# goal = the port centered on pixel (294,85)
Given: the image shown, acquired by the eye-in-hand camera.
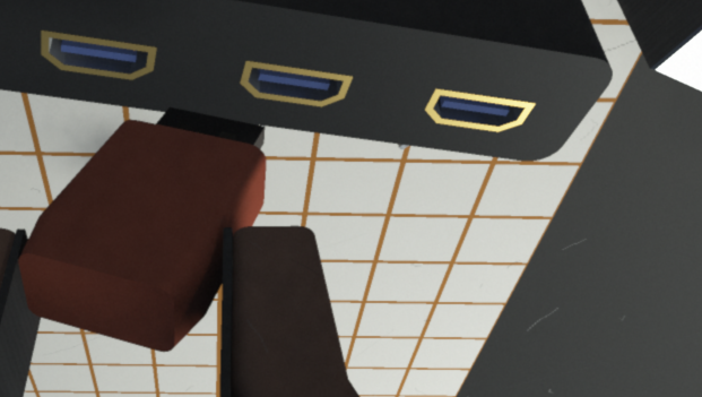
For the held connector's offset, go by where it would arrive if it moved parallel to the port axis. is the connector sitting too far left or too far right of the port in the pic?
too far left
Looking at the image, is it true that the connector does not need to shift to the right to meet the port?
No
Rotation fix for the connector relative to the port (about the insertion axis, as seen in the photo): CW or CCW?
CW
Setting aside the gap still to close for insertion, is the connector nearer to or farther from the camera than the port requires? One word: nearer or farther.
nearer
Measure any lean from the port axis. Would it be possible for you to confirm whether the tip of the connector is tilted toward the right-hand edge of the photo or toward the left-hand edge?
It is tilted toward the right-hand edge.
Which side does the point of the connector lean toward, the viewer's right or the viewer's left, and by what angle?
The viewer's right, 18°
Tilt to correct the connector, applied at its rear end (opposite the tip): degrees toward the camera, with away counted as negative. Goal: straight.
-16°
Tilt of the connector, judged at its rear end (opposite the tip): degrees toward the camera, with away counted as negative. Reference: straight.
16°
